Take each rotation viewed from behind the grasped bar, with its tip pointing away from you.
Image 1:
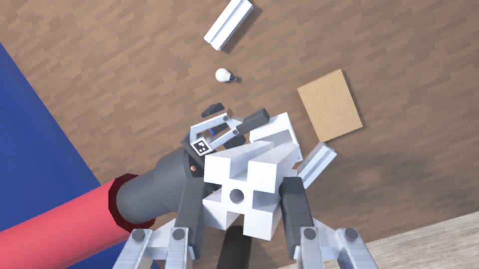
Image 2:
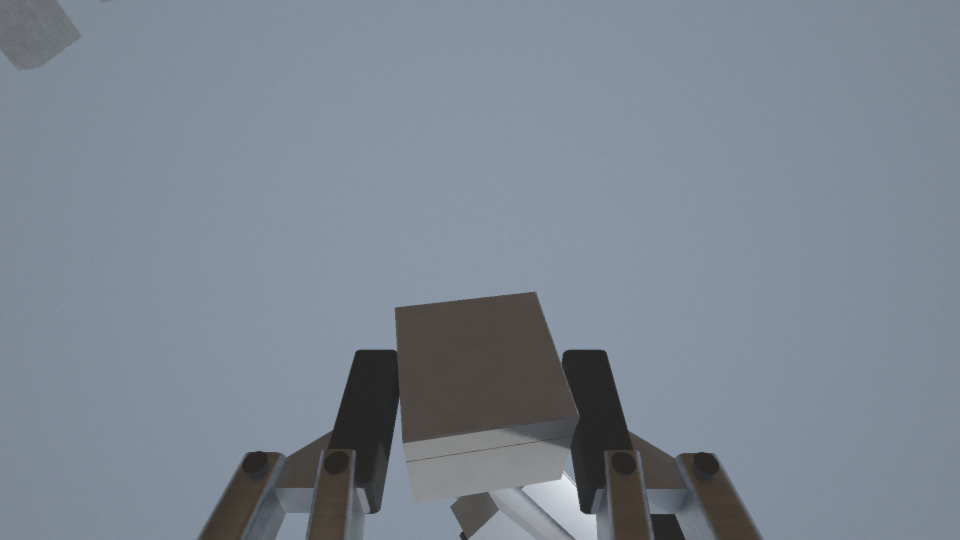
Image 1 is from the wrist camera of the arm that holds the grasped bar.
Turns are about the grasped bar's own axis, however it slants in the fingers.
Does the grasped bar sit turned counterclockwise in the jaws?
no
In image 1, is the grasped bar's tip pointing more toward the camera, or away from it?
away
